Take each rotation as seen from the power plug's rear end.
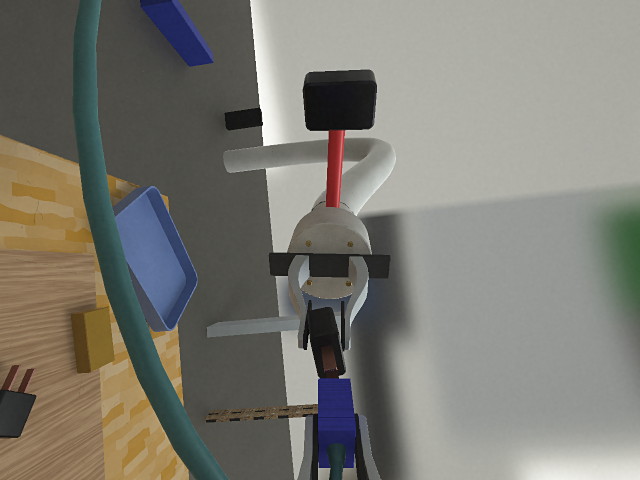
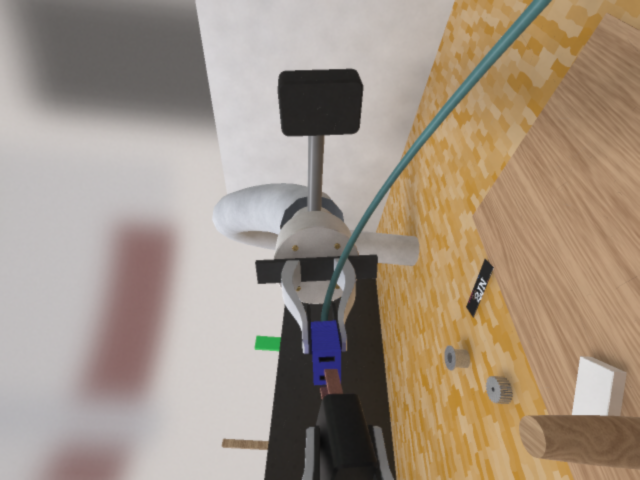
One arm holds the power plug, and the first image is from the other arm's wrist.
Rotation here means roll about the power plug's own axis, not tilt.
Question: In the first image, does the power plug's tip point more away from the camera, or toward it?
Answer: Toward
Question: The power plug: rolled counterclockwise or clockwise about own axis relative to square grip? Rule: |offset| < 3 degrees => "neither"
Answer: Clockwise
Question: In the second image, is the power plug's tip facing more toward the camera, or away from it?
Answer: Away
